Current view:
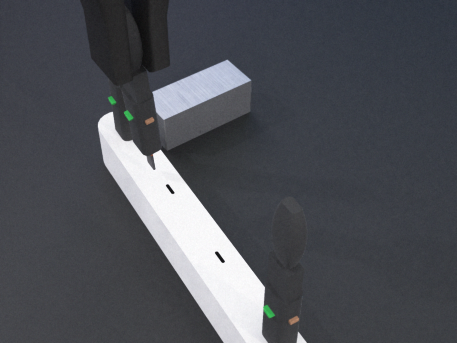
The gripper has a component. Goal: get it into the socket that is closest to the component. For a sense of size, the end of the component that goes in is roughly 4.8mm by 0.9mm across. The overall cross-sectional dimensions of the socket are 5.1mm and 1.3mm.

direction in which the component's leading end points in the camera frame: [0.04, 0.60, 0.80]
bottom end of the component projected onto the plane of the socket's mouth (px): [152, 173]
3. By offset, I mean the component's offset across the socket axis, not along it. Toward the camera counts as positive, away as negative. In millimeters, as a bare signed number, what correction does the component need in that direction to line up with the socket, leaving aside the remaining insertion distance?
8.0
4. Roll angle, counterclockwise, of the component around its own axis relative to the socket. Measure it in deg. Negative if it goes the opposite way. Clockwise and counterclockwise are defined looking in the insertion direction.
3
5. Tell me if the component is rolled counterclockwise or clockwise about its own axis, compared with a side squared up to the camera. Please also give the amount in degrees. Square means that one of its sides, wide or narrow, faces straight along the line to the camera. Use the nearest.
counterclockwise, 21°
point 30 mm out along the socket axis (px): [164, 122]
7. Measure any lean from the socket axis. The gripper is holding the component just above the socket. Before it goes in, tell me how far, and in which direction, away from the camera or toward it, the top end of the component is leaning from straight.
7 degrees, toward the camera
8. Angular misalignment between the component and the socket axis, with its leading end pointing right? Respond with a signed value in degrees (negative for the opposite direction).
3
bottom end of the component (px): [151, 165]
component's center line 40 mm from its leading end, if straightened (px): [142, 71]
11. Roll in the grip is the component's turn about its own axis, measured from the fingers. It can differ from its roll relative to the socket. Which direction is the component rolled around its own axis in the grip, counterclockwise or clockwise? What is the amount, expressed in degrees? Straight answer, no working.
0°
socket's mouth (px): [170, 189]
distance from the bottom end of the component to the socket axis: 9.7 mm
